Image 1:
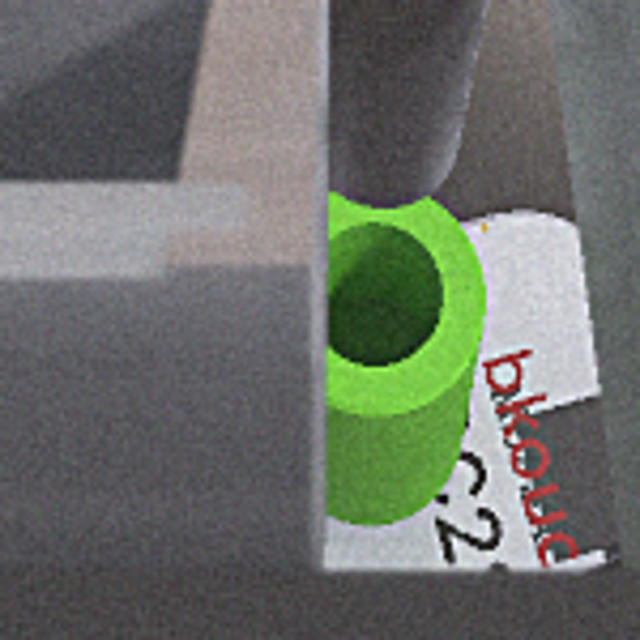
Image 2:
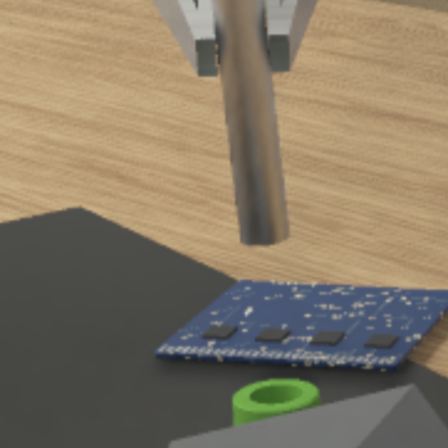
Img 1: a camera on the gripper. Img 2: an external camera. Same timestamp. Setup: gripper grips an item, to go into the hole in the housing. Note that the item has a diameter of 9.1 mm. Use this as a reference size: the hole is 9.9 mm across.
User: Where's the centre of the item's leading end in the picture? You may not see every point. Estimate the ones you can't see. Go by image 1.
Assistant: (381, 132)
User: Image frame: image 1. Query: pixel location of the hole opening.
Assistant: (374, 293)
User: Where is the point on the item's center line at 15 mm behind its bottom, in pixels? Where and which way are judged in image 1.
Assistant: (398, 11)
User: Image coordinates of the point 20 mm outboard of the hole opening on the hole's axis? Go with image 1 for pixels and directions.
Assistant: (378, 193)
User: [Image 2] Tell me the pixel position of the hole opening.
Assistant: (276, 394)
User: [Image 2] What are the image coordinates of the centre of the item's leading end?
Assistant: (265, 237)
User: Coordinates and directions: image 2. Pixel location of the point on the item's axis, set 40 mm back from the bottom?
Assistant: (240, 27)
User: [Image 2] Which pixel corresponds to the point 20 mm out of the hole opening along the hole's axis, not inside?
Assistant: (269, 293)
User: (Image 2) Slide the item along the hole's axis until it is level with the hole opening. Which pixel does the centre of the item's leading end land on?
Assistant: (276, 393)
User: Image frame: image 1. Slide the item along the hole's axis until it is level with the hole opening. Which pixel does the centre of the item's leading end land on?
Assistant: (374, 296)
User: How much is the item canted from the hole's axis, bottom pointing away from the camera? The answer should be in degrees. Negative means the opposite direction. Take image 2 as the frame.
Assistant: +3
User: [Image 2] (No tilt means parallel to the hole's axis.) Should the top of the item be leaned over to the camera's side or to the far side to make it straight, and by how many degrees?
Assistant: To the far side, 3 degrees.
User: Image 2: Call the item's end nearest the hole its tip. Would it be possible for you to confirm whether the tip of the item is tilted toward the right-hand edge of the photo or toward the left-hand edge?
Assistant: It is tilted toward the right-hand edge.
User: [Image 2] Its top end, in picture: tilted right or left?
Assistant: left
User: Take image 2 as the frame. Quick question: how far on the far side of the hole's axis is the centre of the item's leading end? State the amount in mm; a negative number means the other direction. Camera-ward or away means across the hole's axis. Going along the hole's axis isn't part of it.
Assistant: +0.3
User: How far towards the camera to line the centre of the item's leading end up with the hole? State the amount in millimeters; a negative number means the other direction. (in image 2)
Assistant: +0.3
